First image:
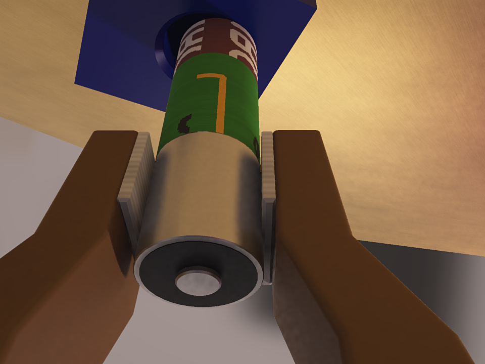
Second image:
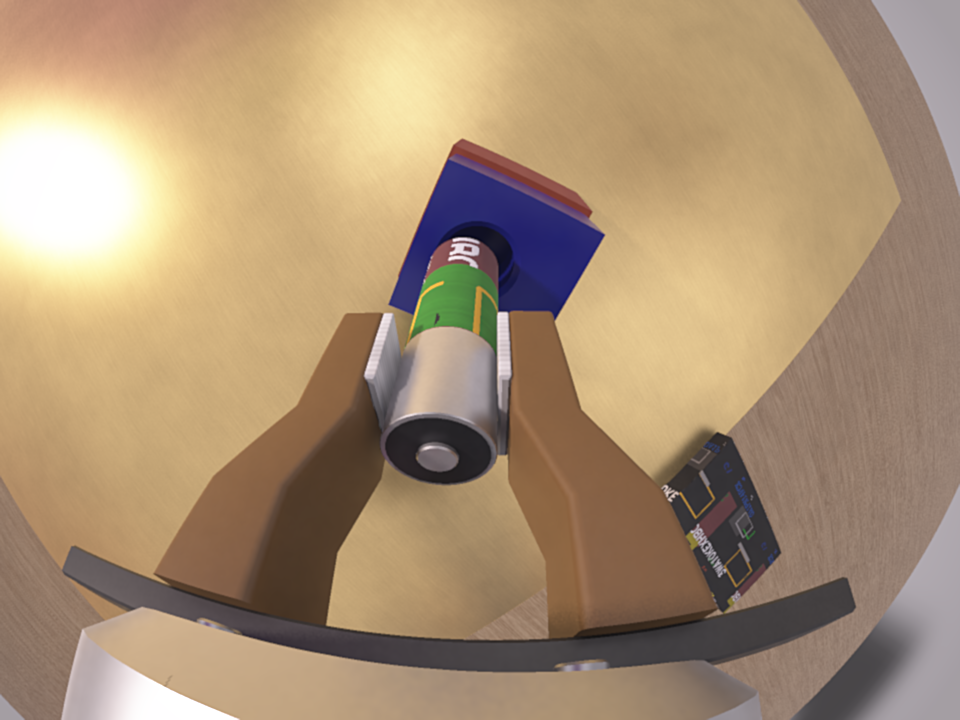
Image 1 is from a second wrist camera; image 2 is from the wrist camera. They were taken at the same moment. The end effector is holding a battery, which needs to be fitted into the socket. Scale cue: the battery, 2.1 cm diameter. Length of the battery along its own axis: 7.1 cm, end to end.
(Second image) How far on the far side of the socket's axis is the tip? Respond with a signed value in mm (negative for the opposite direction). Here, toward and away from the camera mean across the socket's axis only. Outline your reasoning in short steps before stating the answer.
The second image: tip at (463, 268), socket at (477, 263)
The first image: tip at (218, 54), socket at (203, 54)
Let g be the gap along the axis, d the offset away from the second image's camera, and s the offset to the right in the second image
s ≈ -3.8 mm
In the second image it looks 2.1 mm out along the axis: 0.31 g + 0.95 d + 0.05 s = 2.1
In the first image it looks -0.6 mm out along the axis: 0.62 g - 0.79 d + 0.02 s = -0.6
Solving: g = 1.6 mm, d = 1.9 mm
Final answer: +1.9
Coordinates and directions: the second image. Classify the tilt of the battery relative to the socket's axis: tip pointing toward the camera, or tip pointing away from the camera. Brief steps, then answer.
If it were straight, the battery would be seen about 19° from end-on
It's seen about 27° from end-on
Its tail end leans 27 - 19 = 8° away from the camera, so its tip points toward the camera
Final answer: toward
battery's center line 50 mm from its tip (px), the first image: (206, 187)
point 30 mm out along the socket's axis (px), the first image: (195, 135)
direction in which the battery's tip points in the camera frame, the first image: [0.01, -0.71, 0.70]
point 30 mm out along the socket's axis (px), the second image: (473, 301)
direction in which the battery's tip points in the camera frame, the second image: [0.04, -0.64, 0.77]
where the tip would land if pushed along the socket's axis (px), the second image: (464, 267)
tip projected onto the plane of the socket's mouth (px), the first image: (218, 51)
